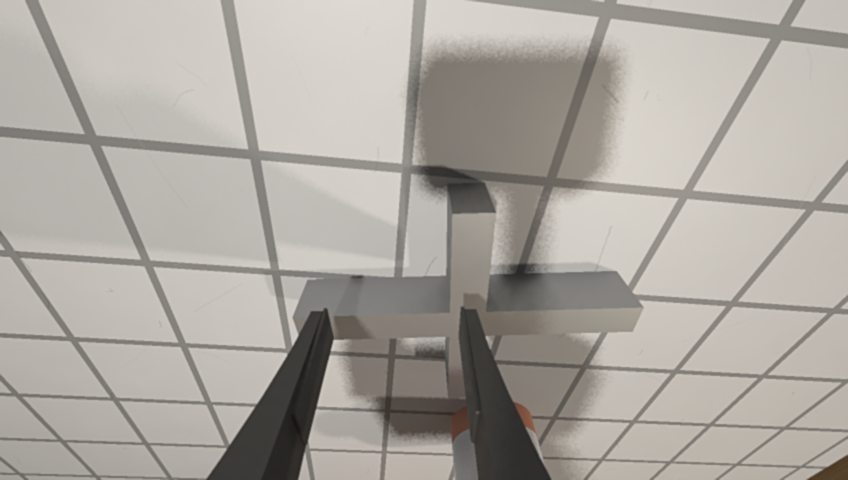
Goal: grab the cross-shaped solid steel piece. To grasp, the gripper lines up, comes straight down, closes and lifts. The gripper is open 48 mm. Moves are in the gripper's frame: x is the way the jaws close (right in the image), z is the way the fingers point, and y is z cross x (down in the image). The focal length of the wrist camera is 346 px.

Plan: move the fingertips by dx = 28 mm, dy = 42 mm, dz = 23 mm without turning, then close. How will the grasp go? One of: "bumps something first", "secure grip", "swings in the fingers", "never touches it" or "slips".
secure grip

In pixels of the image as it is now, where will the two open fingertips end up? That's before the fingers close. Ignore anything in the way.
(410, 345) and (507, 344)

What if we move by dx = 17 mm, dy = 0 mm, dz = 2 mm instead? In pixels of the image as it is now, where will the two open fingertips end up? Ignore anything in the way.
(377, 318) and (504, 316)

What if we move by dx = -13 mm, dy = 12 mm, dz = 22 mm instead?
(317, 304) and (425, 303)

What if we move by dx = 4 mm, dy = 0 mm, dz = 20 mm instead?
(351, 287) and (465, 286)

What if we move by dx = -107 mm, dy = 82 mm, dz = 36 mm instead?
(184, 375) and (266, 374)

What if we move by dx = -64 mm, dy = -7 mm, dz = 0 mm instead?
(151, 312) and (284, 310)

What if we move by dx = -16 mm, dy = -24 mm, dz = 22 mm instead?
(290, 237) and (414, 236)

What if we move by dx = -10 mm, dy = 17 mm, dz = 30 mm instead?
(329, 300) and (430, 298)
